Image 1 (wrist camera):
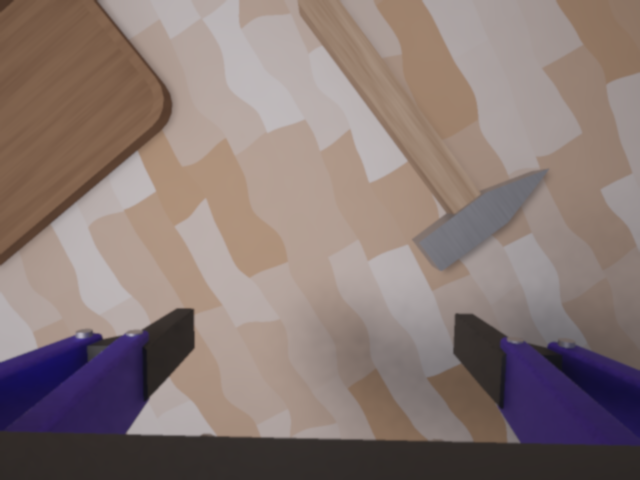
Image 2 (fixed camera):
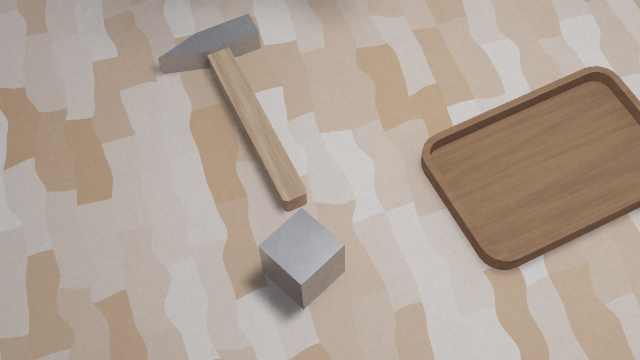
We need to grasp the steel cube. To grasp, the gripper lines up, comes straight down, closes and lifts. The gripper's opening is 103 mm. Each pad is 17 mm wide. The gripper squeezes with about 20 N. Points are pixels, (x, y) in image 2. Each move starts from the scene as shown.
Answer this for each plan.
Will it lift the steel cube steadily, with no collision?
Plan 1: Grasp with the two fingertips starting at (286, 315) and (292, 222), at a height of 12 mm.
No
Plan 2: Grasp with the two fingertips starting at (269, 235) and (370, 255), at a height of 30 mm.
No
